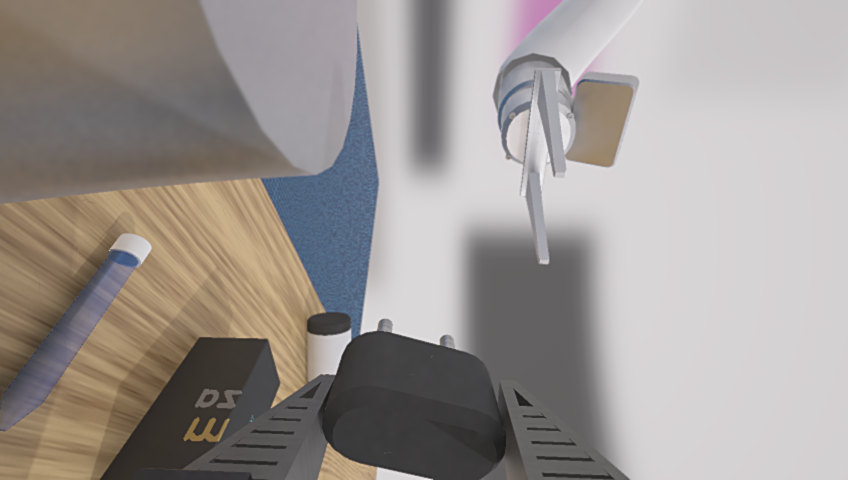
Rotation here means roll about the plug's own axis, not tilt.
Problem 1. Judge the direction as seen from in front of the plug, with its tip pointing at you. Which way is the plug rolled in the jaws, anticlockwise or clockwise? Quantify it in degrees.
Anticlockwise, 16.7°
